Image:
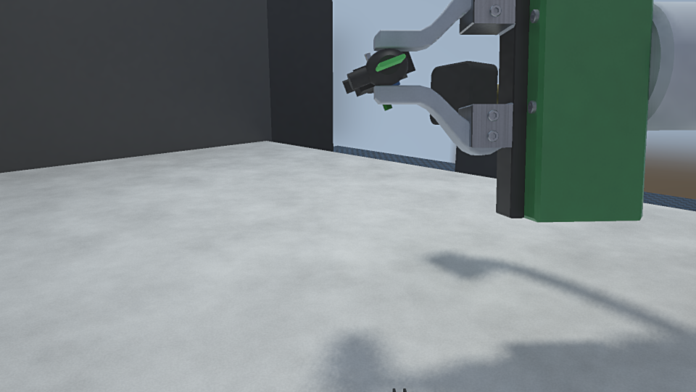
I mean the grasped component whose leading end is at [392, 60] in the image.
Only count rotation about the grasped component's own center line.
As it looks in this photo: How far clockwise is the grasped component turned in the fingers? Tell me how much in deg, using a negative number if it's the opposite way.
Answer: -21
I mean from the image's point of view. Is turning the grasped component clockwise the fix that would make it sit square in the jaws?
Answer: yes
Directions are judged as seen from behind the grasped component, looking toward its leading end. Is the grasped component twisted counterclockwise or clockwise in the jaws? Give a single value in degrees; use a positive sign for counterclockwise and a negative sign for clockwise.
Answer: -21
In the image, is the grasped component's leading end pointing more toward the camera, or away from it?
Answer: toward
